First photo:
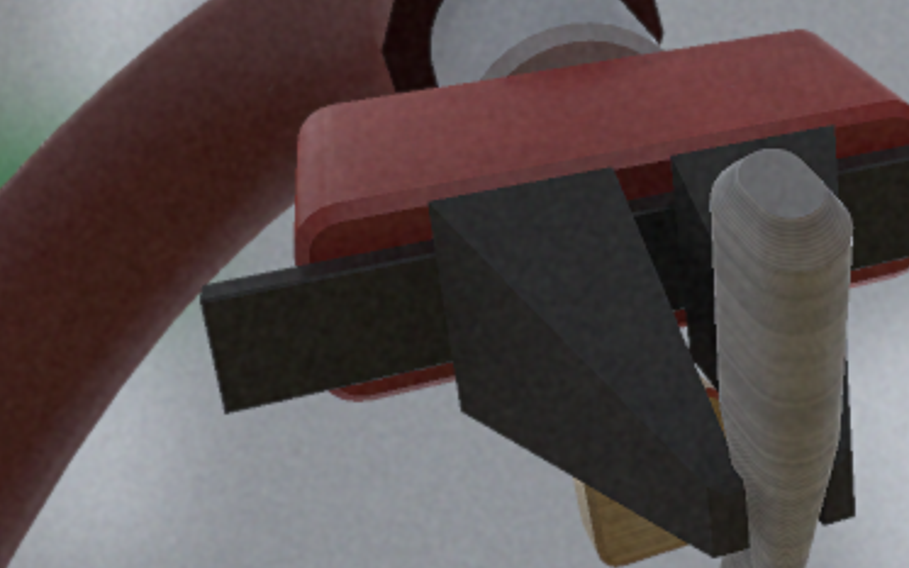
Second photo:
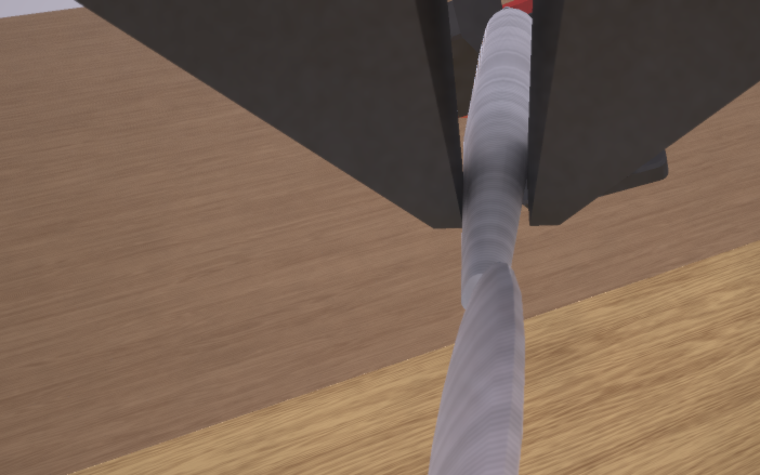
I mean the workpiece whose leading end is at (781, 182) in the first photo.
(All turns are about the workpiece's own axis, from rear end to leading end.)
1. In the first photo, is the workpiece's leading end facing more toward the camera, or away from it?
toward
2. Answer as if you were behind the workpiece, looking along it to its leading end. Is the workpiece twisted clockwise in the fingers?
yes
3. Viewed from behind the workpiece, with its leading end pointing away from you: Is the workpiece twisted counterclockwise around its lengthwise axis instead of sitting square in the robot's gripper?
no
